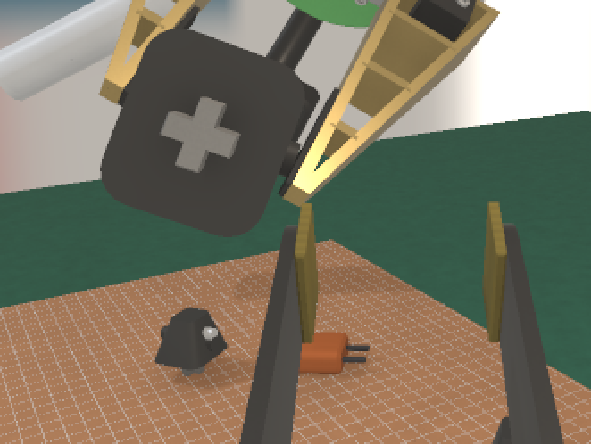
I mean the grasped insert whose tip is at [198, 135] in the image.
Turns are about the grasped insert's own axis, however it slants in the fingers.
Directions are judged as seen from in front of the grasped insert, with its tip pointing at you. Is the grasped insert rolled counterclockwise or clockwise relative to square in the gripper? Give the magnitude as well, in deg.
counterclockwise, 10°
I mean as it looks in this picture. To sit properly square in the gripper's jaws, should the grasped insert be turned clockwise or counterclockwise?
clockwise
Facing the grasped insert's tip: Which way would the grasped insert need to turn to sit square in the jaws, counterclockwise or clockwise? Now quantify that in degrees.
clockwise, 10°
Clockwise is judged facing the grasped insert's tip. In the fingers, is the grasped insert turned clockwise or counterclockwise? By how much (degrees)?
counterclockwise, 10°
